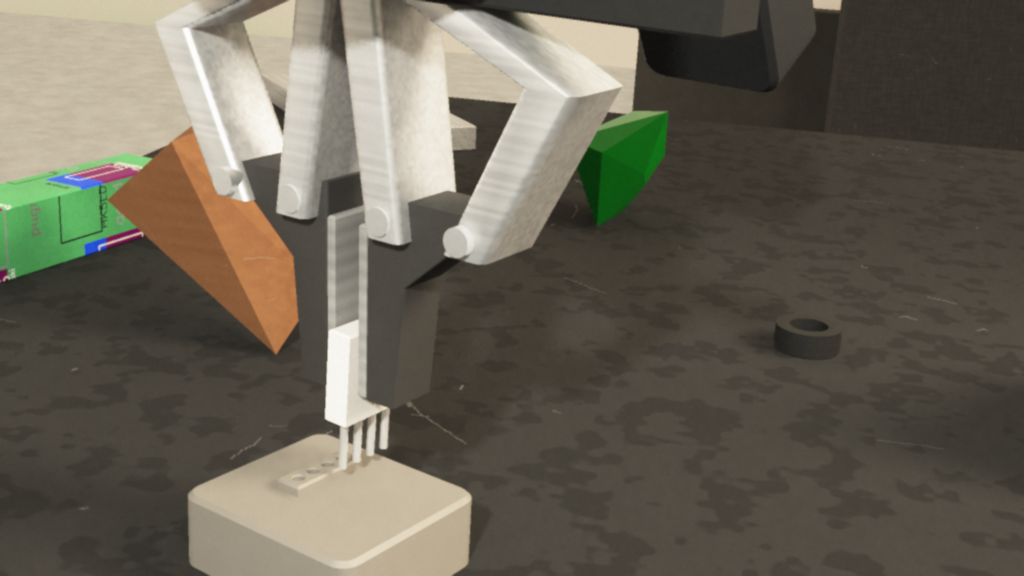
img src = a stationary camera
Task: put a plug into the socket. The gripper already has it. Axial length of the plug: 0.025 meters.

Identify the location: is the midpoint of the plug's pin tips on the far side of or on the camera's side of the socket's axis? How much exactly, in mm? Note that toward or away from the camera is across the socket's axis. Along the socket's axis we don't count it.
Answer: 1.5 mm to the far side
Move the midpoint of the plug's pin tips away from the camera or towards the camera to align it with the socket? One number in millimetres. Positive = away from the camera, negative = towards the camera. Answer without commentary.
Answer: -1.5
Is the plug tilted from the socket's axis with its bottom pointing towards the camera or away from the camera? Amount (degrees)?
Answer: 2° away
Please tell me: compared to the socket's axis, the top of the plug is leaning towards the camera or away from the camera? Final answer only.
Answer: Towards
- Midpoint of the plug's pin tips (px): (363, 457)
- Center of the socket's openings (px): (320, 467)
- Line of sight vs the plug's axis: 62°
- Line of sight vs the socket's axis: 64°
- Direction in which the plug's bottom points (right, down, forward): [-0.09, 0.94, 0.34]
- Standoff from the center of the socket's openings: 1.2 mm
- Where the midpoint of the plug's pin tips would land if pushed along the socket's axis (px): (363, 463)
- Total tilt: 2°
